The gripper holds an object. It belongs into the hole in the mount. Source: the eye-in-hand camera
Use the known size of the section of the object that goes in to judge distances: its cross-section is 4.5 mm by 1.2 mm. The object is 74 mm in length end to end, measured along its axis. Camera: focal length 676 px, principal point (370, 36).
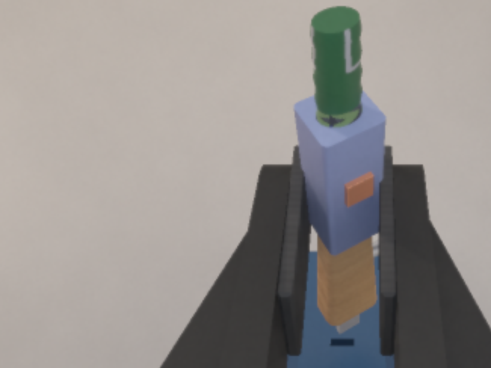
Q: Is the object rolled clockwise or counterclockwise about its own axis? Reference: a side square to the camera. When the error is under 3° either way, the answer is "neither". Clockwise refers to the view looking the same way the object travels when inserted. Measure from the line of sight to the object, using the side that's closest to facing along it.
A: counterclockwise
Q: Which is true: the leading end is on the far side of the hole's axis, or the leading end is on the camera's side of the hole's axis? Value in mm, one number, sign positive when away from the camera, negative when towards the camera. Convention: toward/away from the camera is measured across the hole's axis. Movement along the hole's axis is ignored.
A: -0.4
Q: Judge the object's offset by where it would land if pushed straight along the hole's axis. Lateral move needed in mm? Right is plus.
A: -1.2 mm
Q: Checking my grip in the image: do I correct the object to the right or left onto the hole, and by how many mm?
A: Left, 1.2 mm
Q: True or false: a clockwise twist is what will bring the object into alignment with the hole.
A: True
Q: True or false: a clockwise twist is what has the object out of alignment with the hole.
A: False
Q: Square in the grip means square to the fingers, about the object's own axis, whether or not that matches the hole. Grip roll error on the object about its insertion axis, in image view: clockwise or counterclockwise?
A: counterclockwise
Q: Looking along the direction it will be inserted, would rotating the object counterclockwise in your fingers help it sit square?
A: No
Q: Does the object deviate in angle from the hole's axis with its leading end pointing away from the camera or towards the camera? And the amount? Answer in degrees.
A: towards, 5°
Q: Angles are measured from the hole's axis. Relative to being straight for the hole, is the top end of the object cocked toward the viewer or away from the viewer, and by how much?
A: Away from the viewer, 5°
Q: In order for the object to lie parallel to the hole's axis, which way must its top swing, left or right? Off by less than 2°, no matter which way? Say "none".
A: none
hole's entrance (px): (342, 342)
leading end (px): (348, 326)
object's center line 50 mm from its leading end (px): (341, 152)
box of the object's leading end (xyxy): [336, 317, 359, 334]
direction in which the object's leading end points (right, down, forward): [0.00, 0.77, 0.63]
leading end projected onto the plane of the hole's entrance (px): (348, 344)
